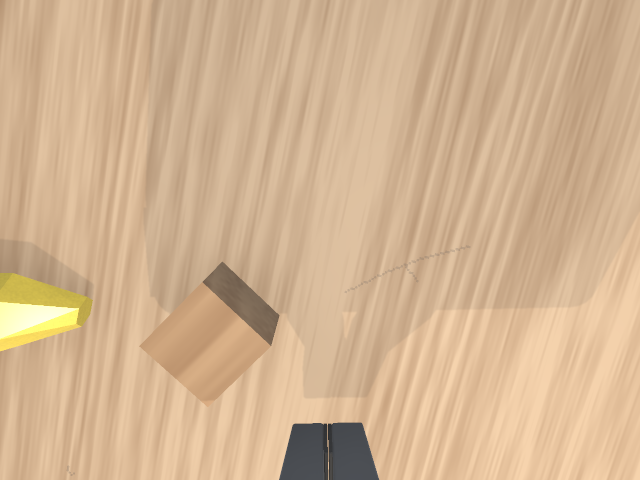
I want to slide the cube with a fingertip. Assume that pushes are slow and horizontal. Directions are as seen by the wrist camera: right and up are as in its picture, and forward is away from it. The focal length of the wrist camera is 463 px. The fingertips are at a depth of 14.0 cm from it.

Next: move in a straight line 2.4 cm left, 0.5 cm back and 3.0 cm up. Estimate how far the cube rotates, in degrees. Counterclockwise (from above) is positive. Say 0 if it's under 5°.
6

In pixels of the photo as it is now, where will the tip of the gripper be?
[247, 344]

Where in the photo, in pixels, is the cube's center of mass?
[215, 329]
